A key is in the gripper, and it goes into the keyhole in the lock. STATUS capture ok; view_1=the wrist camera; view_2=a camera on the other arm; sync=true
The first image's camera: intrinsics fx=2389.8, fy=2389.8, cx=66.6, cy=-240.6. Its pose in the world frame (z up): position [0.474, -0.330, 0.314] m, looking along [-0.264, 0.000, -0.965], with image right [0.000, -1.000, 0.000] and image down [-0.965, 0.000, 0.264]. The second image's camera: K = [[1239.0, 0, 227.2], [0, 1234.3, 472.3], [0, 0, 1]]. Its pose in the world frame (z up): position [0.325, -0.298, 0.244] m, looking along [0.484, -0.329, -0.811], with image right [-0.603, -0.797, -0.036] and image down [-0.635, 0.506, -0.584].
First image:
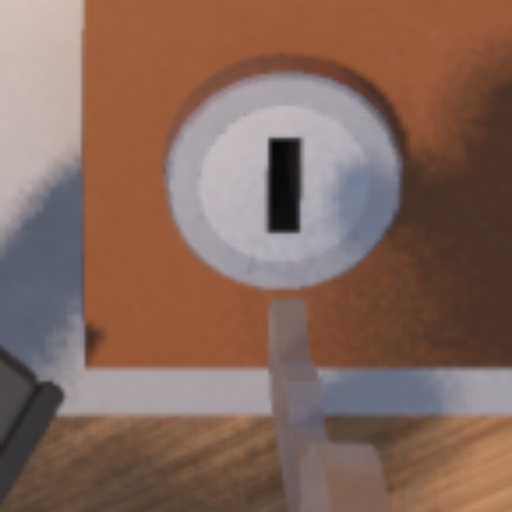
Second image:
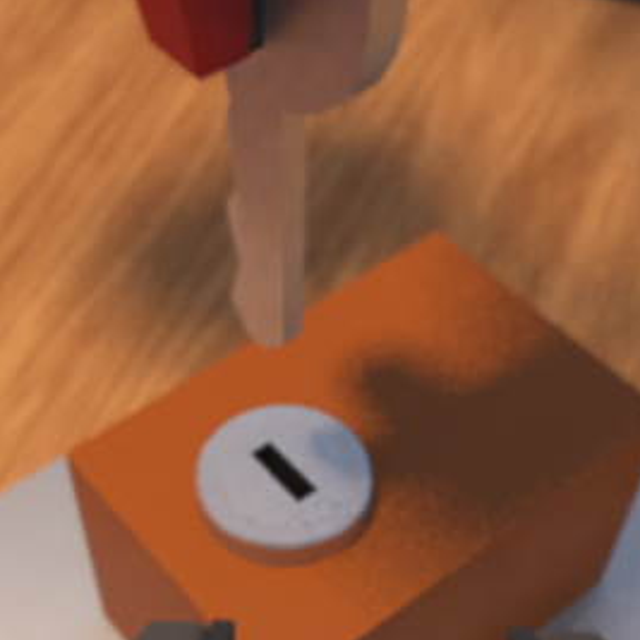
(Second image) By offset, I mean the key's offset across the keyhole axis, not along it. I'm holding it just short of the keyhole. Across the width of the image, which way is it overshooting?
To the left.

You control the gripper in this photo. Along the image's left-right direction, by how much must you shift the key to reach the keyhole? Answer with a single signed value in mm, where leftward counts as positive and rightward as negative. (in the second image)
-1.7 mm

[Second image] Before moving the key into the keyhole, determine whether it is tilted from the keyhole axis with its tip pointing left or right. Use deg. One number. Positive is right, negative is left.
0.0

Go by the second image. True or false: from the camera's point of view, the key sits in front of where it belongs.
True

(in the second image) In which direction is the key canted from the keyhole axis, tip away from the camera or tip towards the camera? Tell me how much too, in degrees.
0.0 degrees
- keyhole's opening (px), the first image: x=284, y=184
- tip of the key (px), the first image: x=283, y=326
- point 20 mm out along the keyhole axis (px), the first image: x=307, y=301
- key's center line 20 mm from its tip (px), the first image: x=310, y=477
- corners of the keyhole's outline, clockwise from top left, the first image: x=268, y=136, x=302, y=136, x=300, y=232, x=265, y=232
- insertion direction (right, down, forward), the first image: [0.00, -0.26, 0.96]
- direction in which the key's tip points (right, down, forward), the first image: [0.00, -0.26, 0.96]
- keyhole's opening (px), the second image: x=283, y=471
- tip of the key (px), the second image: x=265, y=335
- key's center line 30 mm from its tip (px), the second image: x=261, y=66
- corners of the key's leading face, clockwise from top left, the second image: x=248, y=334, x=267, y=323, x=283, y=337, x=264, y=348
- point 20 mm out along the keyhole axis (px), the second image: x=283, y=352
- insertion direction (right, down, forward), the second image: [0.04, 0.58, 0.81]
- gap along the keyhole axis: 23.8 mm
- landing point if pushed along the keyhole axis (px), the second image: x=268, y=481
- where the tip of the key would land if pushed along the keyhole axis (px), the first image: x=258, y=183
